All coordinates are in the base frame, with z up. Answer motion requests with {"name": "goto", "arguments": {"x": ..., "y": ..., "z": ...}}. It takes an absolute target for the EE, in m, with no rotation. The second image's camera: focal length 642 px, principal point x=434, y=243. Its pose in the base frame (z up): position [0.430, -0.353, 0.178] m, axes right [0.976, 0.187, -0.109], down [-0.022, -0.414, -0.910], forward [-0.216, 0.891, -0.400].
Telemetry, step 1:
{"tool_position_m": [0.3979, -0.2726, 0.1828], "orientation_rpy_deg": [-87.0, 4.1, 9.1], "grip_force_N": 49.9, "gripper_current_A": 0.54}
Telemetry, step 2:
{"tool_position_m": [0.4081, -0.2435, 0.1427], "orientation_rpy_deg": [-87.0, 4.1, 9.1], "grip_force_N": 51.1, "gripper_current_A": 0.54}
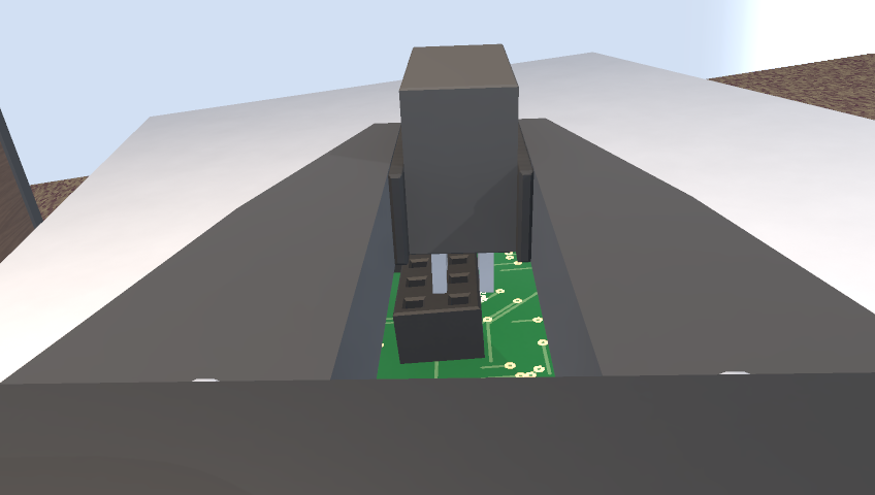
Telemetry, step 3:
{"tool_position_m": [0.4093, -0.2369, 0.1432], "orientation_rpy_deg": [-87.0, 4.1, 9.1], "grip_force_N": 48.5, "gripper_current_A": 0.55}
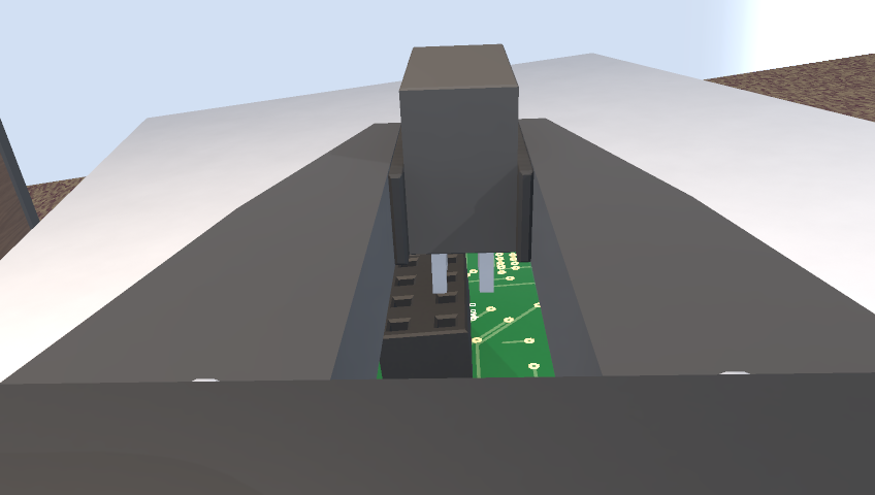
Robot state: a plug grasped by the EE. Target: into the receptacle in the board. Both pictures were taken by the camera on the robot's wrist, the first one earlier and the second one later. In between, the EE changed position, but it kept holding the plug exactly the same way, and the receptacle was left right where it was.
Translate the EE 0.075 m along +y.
{"name": "goto", "arguments": {"x": 0.4093, "y": -0.1619, "z": 0.1432}}
